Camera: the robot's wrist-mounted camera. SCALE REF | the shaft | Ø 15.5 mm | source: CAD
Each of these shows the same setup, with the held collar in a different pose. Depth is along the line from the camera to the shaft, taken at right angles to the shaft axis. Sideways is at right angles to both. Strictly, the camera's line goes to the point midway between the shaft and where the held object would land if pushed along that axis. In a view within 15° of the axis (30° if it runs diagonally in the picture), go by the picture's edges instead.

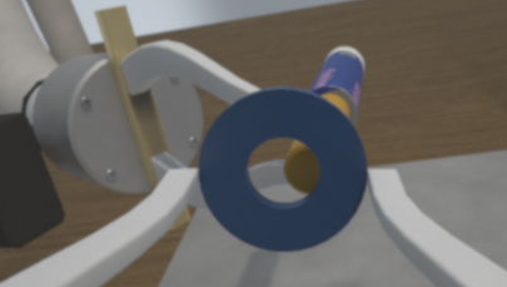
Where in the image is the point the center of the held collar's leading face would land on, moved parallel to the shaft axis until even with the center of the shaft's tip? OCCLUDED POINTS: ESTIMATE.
(286, 164)

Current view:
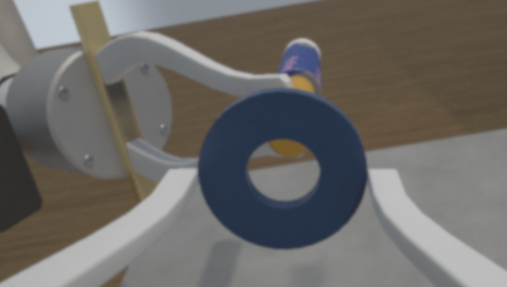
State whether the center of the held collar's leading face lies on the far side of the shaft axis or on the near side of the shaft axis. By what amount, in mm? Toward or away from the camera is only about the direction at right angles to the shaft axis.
0 mm
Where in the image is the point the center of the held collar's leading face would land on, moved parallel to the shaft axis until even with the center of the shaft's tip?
(289, 135)

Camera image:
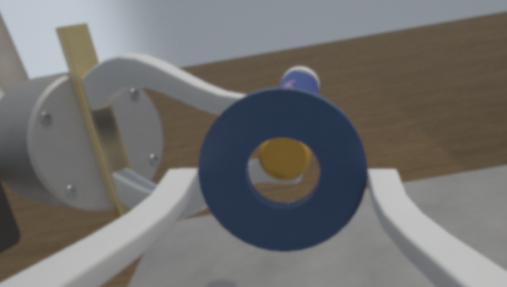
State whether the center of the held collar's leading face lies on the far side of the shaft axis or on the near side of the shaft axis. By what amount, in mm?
0 mm
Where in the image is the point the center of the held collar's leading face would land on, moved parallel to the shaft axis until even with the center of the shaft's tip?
(286, 157)

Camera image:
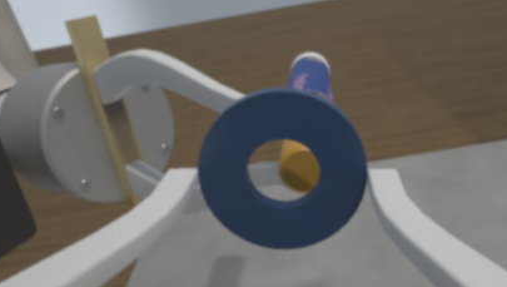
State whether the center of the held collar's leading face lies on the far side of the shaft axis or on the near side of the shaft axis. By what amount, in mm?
5 mm to the near side
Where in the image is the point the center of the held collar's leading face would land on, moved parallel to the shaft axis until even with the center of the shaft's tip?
(286, 154)

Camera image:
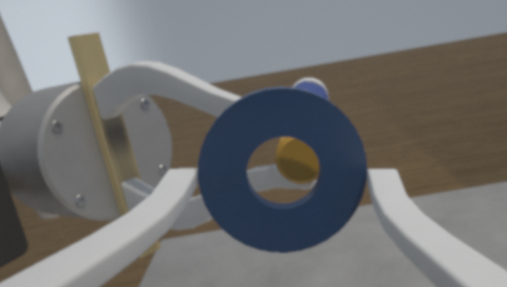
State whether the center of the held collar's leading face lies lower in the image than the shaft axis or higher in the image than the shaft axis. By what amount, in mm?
0 mm
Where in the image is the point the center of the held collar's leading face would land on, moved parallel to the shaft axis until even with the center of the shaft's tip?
(285, 160)
